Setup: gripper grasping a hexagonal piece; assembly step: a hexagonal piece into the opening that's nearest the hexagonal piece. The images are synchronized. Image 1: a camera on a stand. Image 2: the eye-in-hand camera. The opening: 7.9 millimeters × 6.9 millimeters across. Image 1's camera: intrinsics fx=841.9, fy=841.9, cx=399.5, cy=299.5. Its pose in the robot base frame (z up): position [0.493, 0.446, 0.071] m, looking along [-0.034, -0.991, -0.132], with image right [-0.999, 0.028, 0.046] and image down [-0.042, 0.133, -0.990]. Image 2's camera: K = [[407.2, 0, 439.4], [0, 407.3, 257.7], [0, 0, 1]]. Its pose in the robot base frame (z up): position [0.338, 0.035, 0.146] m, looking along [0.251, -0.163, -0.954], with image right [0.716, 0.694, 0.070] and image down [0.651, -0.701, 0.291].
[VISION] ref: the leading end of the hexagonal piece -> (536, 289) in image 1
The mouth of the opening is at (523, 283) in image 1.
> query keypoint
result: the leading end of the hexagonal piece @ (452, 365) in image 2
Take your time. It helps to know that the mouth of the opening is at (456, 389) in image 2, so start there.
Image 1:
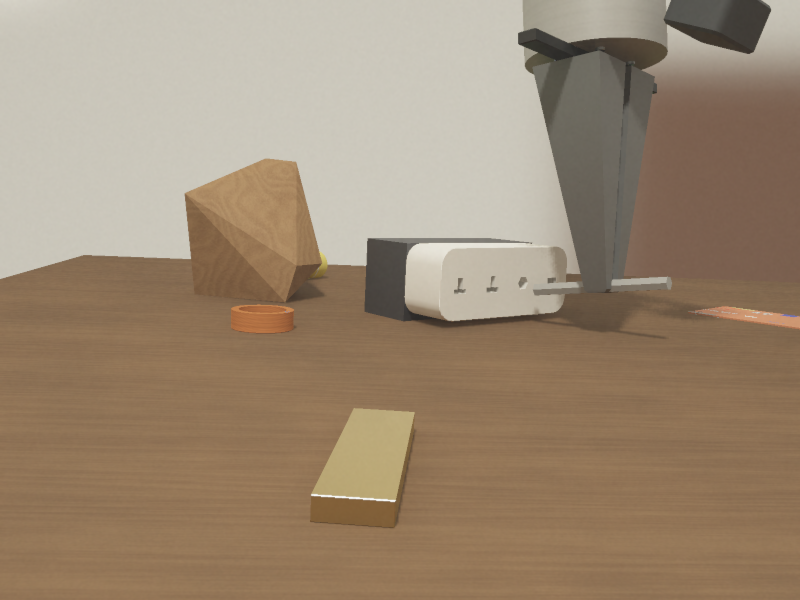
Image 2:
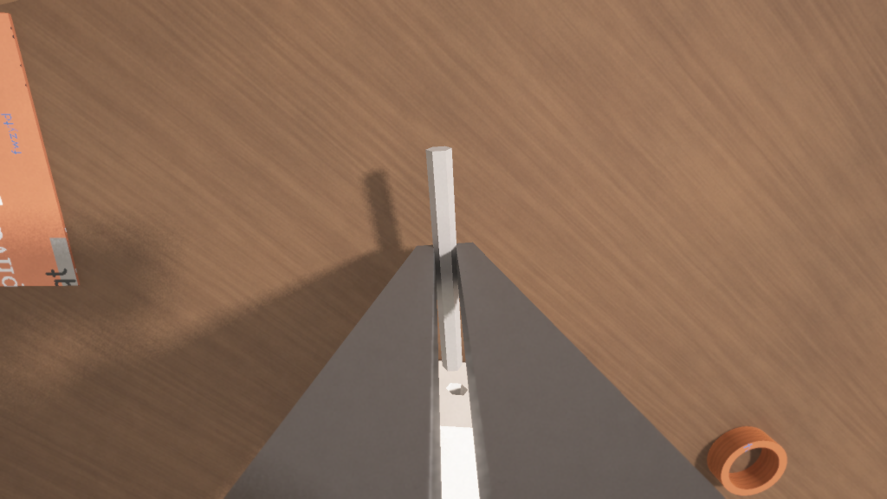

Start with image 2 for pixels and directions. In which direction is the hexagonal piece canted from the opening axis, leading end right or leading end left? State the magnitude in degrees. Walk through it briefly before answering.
Leading end at (452, 365)
50 mm back along its center line: (444, 235)
If it were straight, that would be at (473, 227)
The difference has a component of 26.5 px left
At about 3.22 px/mm, that's 26.5 / 3.22 = 8.2 mm
Its back end leans asin(8.2 / 50) = 9° that way, so its leading end points right
Answer: Right, 9°
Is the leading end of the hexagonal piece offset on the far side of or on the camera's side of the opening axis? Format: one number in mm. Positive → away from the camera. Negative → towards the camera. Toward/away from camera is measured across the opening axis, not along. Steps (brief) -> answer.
Image 2: leading end at (452, 365), opening at (456, 389)
Image 1: leading end at (536, 289), opening at (523, 283)
Let g be the gap along the axis, d the offset away from image 2's camera, and s the offset to the right in image 2
s ≈ -2.9 mm
In image 2 it looks 7.7 mm out along the axis: 0.83 g + 0.55 d + 0.01 s = 7.7
In image 1 it looks 2.5 mm across the axis (down is positive): 1.0 d - 0.05 s = 2.5
Solving: g = 7.8 mm, d = 2.4 mm
Answer: +2.4
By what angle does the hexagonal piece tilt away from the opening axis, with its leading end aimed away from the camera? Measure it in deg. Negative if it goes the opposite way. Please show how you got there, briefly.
If it were straight, the hexagonal piece would be seen about 59° from end-on
It's seen about 49° from end-on
Its back end leans 59 - 49 = 10° towards the camera, so its leading end points away from the camera
Answer: +10
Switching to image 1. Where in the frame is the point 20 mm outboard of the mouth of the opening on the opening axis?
(550, 287)
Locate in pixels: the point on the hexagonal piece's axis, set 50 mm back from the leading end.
(620, 285)
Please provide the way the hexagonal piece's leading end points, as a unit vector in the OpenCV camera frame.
[-0.76, 0.04, 0.65]
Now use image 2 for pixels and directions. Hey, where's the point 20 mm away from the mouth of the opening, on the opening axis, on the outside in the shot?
(465, 338)
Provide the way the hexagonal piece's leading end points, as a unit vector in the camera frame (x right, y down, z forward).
[0.06, 0.90, 0.44]
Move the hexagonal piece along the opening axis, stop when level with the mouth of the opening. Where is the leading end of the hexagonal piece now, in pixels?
(449, 383)
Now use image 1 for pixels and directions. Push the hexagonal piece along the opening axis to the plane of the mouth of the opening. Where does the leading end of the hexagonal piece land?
(525, 288)
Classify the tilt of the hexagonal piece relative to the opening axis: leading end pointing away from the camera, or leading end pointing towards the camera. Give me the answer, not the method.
Towards
